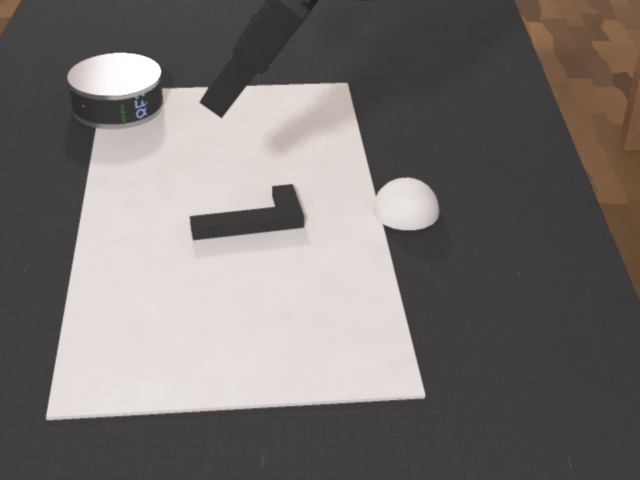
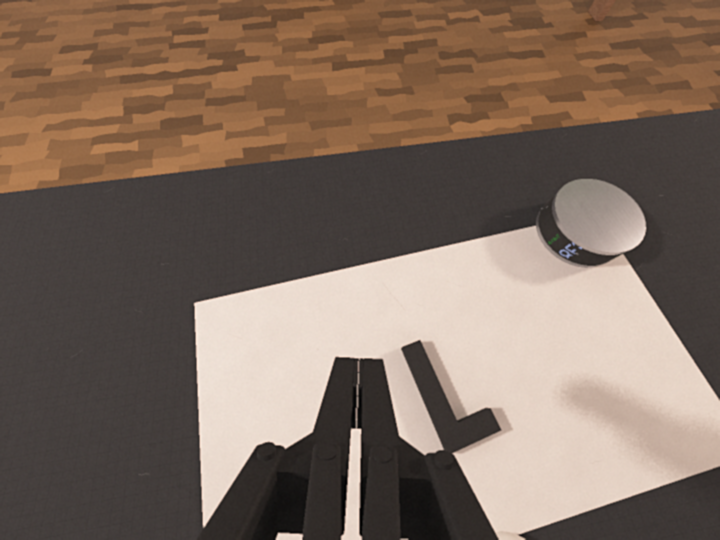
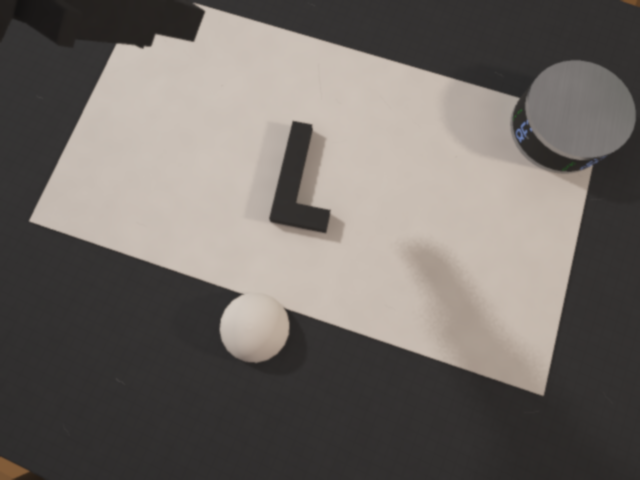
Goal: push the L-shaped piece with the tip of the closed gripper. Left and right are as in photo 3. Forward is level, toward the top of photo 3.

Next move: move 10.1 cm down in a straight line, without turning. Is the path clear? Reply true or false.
true
